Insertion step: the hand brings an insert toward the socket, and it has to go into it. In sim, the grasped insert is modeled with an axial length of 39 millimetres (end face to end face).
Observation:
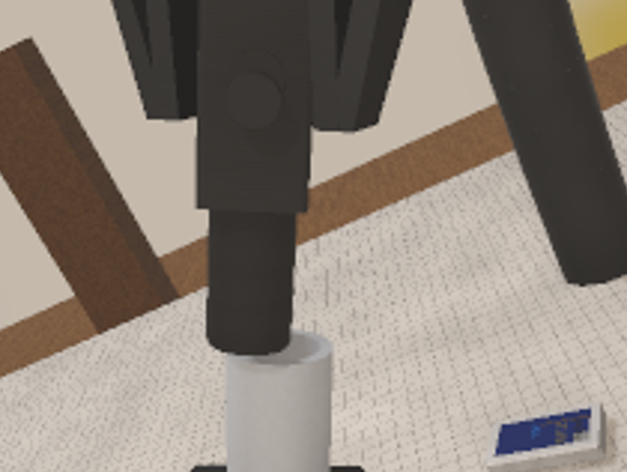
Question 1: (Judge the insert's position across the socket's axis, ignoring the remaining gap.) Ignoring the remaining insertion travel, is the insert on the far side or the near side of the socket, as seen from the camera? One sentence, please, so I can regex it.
It is on the near side.
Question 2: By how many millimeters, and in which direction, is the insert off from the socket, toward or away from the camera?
6.2 mm toward the camera
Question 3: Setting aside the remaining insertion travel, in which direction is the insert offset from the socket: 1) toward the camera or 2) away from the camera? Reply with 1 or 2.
1
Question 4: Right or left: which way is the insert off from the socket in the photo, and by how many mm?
Left, 3.3 mm
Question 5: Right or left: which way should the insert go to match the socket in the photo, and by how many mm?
Right, 3.3 mm
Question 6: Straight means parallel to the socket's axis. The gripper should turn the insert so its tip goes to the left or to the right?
So the tip goes to the right.
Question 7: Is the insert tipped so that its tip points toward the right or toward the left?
Its tip points toward the left.
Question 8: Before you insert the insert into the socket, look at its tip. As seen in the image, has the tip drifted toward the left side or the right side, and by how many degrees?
The left side, 2.1 degrees
